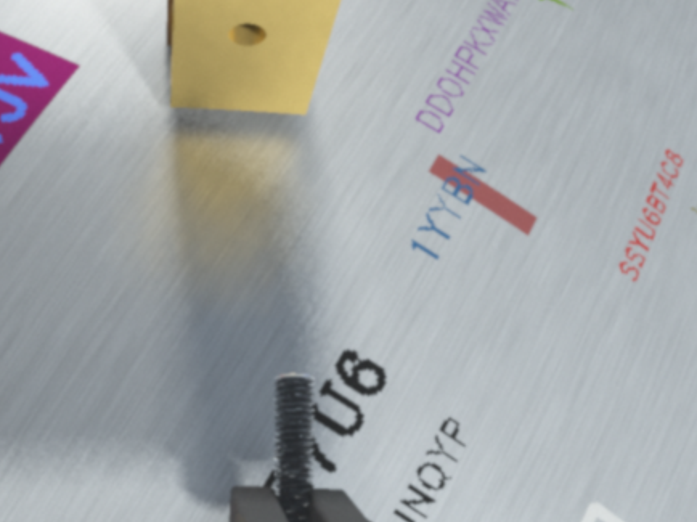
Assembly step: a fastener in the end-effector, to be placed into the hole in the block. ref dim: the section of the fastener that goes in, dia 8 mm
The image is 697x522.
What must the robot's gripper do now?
Swing the fastener's tail end 7.0 degrees closer to the camera, pivoting on its tip. Shift the fastener 8 mm left and 2 mm closer to the camera. Then push it straight in.
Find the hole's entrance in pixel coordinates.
[247, 34]
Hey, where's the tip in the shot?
[294, 376]
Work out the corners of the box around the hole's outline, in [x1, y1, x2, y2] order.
[228, 23, 266, 45]
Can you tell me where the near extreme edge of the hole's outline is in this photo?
[246, 23]
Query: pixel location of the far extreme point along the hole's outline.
[248, 45]
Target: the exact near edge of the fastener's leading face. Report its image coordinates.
[294, 373]
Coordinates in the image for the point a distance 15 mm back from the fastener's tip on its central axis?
[293, 455]
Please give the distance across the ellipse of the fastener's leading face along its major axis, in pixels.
40
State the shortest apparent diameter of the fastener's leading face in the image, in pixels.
7
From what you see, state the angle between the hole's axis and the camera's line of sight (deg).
50.9
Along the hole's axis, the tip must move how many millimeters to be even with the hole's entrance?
80 mm
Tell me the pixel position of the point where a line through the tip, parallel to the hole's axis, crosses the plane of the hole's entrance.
[283, 40]
